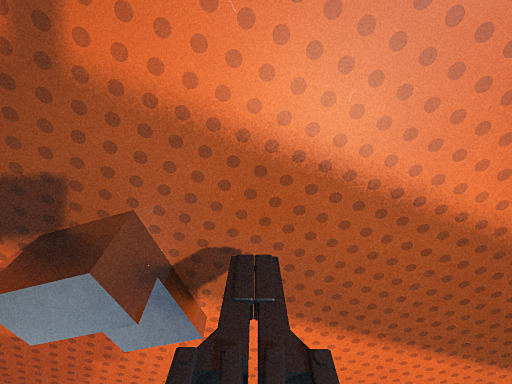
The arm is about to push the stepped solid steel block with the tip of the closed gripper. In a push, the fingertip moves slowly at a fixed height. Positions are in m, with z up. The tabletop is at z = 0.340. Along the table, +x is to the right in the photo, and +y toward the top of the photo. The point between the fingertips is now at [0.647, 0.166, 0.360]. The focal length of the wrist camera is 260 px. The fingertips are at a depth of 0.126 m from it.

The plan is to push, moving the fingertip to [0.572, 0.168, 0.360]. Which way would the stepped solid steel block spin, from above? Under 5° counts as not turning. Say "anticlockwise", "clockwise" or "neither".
anticlockwise

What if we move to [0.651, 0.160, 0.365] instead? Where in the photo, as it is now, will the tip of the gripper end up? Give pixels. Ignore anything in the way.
[263, 281]

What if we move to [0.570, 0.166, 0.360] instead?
[95, 263]

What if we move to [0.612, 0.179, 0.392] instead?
[153, 307]

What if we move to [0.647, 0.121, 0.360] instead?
[254, 319]

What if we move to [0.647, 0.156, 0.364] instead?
[254, 285]
